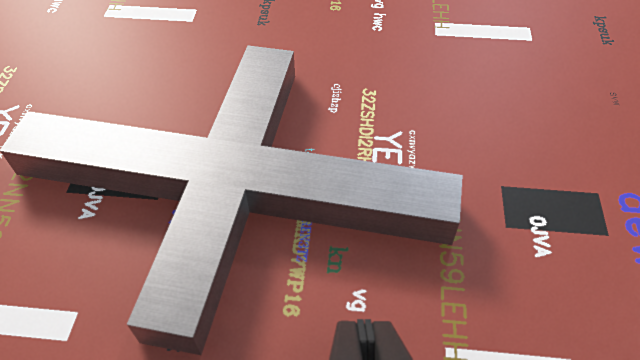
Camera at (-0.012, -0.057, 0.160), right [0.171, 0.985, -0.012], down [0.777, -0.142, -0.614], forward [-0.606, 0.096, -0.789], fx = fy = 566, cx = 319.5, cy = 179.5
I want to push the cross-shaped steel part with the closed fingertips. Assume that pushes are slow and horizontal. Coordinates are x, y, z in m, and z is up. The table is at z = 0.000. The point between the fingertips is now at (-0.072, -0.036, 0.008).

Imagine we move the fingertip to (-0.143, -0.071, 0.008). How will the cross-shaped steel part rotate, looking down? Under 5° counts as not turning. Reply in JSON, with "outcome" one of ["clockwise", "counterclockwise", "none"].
{"outcome": "none"}
